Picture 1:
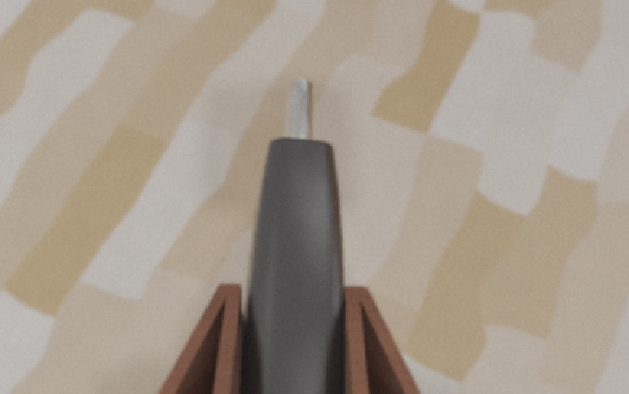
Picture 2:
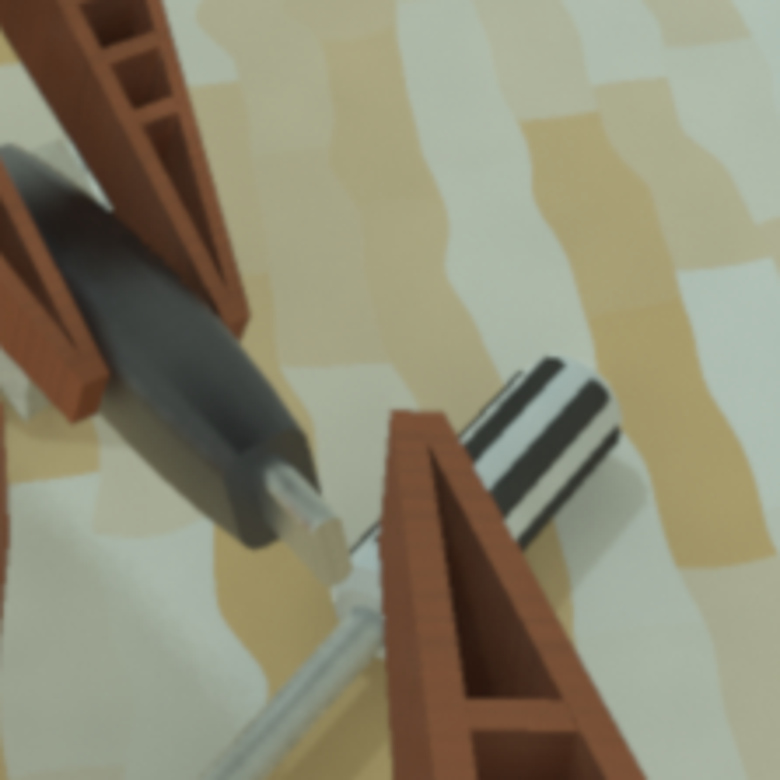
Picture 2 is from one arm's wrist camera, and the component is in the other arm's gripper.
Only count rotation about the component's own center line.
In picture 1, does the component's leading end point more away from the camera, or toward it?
Away
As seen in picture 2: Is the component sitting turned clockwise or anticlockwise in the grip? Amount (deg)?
7° anticlockwise
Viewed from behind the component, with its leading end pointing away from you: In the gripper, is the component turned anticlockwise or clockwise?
Clockwise
